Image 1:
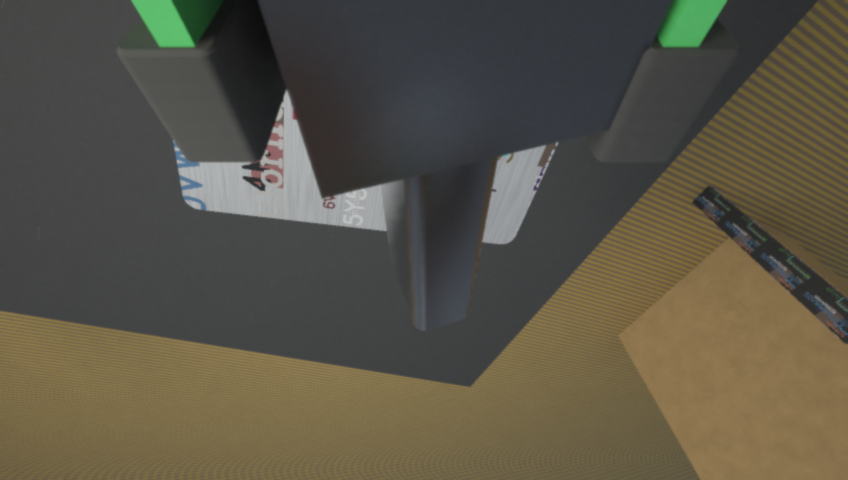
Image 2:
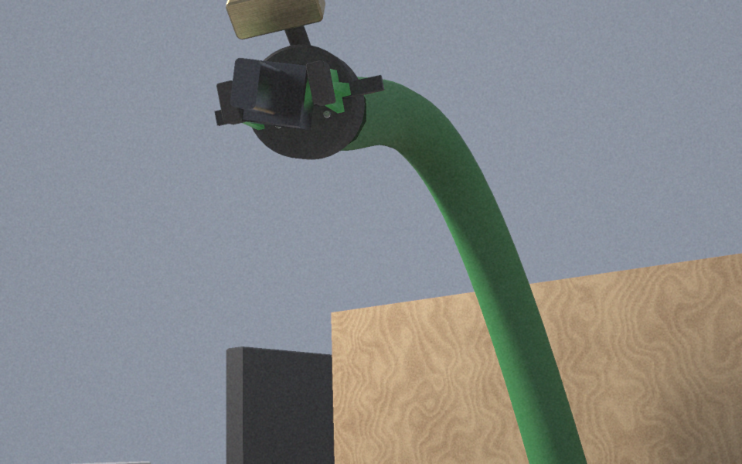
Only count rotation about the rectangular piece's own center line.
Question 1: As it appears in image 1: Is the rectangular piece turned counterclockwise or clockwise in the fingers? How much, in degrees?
19 degrees counterclockwise

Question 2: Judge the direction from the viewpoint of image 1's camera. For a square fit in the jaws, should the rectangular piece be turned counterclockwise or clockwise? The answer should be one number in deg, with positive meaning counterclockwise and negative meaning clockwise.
-19

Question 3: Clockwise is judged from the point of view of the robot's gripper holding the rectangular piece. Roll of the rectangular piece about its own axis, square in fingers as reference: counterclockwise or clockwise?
Counterclockwise

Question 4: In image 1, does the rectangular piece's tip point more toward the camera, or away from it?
Away
